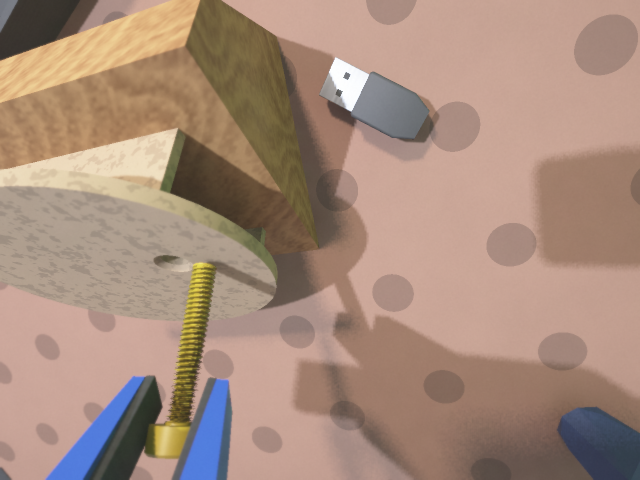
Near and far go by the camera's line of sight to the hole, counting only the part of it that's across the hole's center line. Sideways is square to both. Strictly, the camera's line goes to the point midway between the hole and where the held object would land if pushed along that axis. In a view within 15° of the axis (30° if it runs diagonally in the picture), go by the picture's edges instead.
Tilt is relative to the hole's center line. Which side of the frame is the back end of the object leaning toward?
Right
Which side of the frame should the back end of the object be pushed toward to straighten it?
Left
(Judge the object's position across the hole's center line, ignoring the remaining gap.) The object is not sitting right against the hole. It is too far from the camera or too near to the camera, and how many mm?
Too near to the camera, by 5.2 mm.
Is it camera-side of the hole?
Yes.
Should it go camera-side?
No.
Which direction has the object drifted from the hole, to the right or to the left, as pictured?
It has drifted to the right.
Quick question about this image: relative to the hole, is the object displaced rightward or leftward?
It's displaced rightward.
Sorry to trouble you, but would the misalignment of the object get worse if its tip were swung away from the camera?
No
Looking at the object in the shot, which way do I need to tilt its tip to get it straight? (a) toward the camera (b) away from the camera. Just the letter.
b
